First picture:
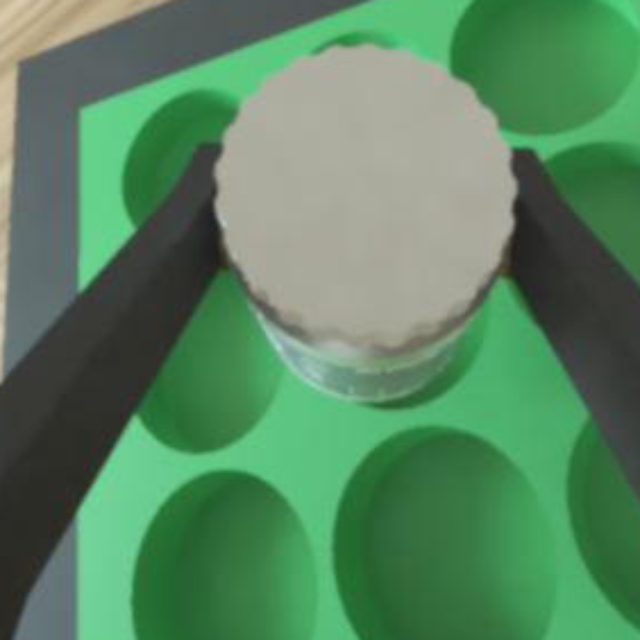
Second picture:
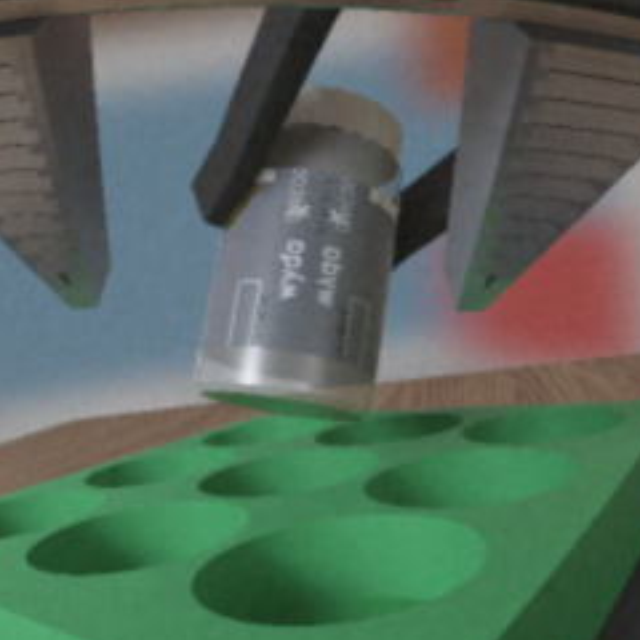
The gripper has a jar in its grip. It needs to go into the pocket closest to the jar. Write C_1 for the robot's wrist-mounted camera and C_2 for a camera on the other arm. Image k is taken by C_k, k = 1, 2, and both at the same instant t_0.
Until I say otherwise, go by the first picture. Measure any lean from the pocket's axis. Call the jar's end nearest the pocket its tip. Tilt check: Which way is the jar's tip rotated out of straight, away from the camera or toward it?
The tip is rotated 20° away from the camera.
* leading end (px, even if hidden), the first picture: (363, 290)
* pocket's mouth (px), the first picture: (390, 301)
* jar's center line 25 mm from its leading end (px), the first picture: (363, 266)
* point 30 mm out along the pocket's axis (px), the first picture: (344, 273)
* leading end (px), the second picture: (281, 407)
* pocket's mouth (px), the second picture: (288, 471)
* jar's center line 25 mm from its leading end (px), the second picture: (295, 318)
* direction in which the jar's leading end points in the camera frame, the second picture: [-0.15, 0.98, -0.10]
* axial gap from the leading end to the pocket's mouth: 18.1 mm
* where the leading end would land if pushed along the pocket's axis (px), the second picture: (290, 471)
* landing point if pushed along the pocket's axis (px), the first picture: (390, 305)
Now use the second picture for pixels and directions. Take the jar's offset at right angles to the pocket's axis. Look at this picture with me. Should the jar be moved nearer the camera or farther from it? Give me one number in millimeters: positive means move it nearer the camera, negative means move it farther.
-0.9 mm
